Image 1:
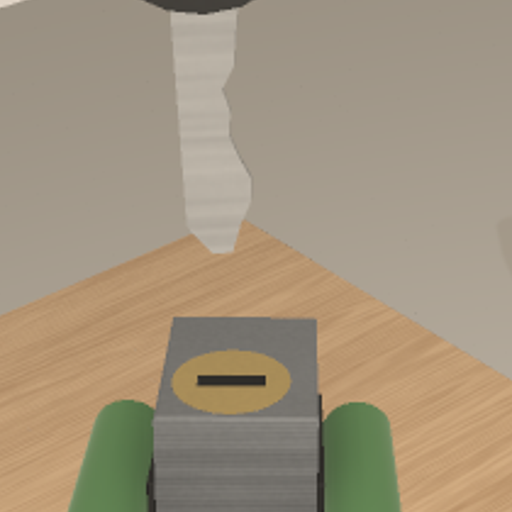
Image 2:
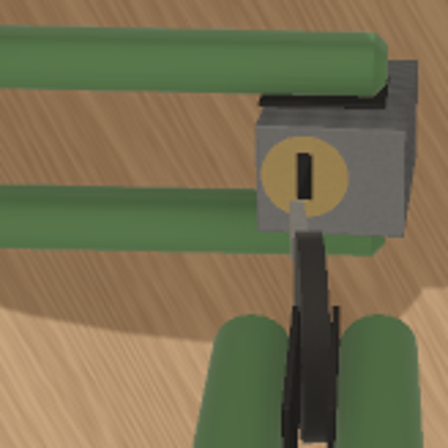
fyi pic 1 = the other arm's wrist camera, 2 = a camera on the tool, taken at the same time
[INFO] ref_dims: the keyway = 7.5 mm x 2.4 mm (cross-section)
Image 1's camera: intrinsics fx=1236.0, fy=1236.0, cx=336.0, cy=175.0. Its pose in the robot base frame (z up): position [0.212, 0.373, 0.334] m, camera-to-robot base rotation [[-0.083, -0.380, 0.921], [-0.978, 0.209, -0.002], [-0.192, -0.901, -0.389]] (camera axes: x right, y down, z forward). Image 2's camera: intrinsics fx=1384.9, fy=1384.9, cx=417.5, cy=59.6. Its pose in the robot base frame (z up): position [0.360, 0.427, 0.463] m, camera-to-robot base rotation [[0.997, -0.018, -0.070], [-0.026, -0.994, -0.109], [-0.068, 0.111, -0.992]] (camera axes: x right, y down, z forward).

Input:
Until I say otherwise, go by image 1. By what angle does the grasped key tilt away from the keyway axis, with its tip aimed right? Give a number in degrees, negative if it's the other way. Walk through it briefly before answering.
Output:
Tip at x=223, y=250
20 mm back along its center line: x=209, y=60
If it were straight, that would be at x=221, y=68
The difference has a component of 12.7 px left
At about 10.02 px/mm, that's 12.7 / 10.02 = 1.3 mm
Its rear end leans asin(1.3 / 20) = 4° that way, so its tip points right
Answer: 4
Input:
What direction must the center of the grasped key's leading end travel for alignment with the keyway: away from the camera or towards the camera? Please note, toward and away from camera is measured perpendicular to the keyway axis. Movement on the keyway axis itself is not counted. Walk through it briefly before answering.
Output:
Image 1: tip at x=223, y=250, keyway at x=231, y=380
Image 2: tip at x=295, y=216, keyway at x=304, y=176
Let g be the gap along the axis, d the offset away from image 1's camera, and s the offset to the right in image 1
s ≈ -0.8 mm
In image 1 it looks 13.5 mm out along the axis: 0.85 g + 0.53 d = 13.5
In image 2 it looks 0.6 mm across the axis (right is positive): 0.93 d + 0.36 s = 0.6
Solving: g = 15.3 mm, d = 1.0 mm
Answer: Towards
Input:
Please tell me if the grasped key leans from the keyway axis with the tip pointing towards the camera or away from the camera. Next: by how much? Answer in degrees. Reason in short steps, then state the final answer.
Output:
If it were straight, the grasped key would be seen about 64° from end-on
It's seen about 75° from end-on
Its rear end leans 75 - 64 = 11° away from the camera, so its tip points towards the camera
Answer: 11 deg towards
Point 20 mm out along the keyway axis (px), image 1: x=230, y=213
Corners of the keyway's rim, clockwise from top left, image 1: x=198, y=374, x=266, y=375, x=265, y=387, x=196, y=386
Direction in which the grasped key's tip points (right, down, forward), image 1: [0.05, 0.98, 0.20]
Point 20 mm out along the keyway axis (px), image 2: x=284, y=237
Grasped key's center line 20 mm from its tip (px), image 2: x=303, y=275
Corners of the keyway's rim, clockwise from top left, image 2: x=296, y=153, x=312, y=153, x=312, y=200, x=297, y=199
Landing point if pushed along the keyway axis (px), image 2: x=310, y=171
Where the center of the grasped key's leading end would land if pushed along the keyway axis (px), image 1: x=224, y=376
